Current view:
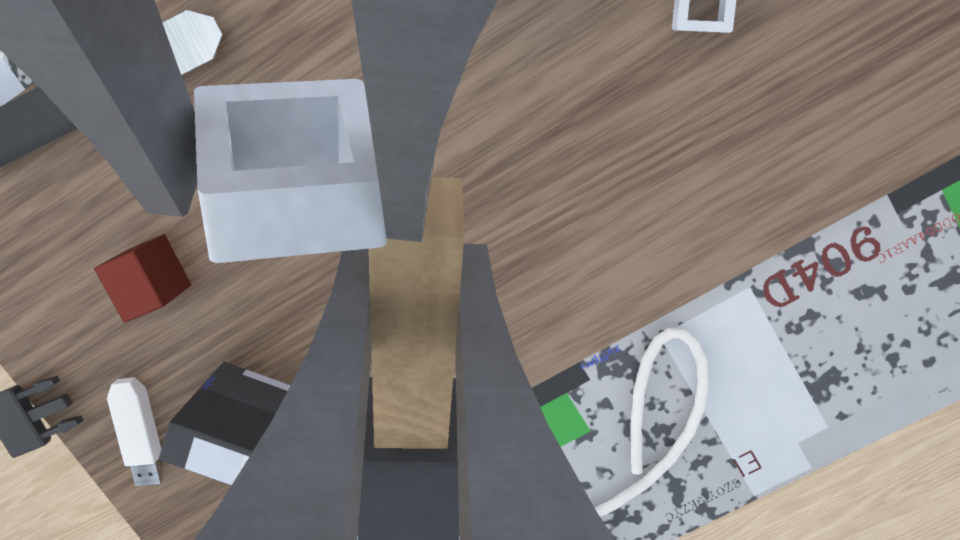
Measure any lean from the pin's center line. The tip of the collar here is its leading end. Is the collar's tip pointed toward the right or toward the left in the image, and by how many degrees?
Toward the left, 2°
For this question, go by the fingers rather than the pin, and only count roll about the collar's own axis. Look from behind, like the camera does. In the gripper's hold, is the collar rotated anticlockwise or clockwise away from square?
It's rotated anticlockwise by 19 degrees.
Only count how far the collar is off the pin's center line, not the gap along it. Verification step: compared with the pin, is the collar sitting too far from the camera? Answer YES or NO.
NO
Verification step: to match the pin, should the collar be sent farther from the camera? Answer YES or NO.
YES
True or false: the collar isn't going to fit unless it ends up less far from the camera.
False
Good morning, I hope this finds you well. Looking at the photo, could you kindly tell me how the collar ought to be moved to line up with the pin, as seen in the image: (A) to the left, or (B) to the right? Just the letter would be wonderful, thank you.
B
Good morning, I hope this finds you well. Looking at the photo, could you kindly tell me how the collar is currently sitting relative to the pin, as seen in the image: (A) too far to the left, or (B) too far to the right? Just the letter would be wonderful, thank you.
A
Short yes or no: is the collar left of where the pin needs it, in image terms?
Yes
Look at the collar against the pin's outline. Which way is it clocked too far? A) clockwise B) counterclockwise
B
